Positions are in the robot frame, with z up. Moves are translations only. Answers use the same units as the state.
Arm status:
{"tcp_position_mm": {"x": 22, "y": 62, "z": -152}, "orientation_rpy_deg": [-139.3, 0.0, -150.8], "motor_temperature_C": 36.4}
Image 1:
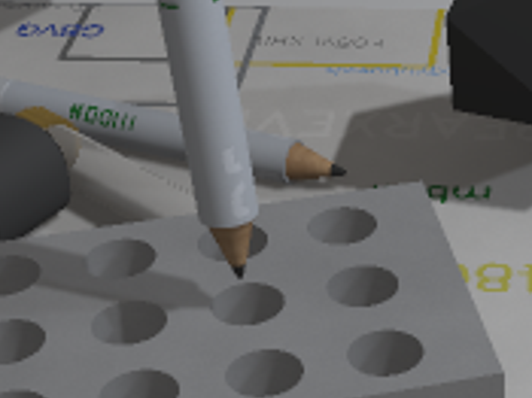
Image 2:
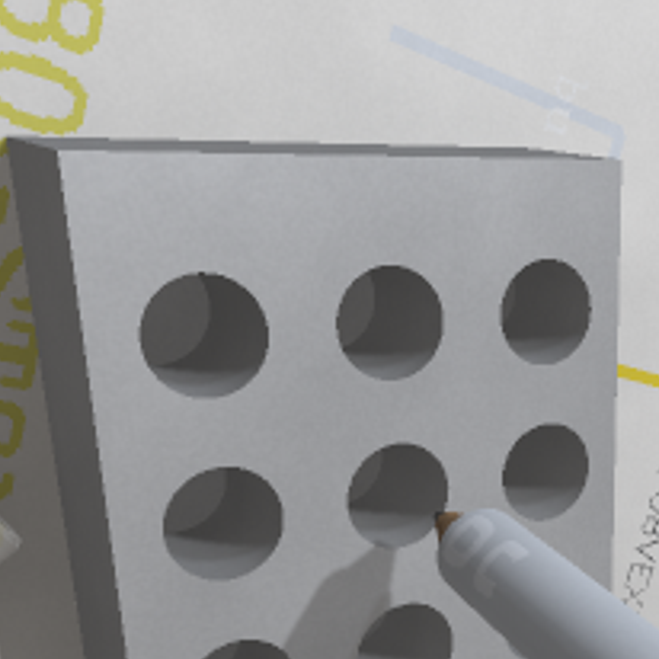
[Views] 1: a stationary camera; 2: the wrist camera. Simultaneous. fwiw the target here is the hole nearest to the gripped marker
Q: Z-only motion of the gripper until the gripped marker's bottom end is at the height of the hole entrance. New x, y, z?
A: {"x": 22, "y": 62, "z": -161}

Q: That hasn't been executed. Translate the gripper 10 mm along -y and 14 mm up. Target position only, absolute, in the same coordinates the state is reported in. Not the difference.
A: {"x": 22, "y": 52, "z": -138}
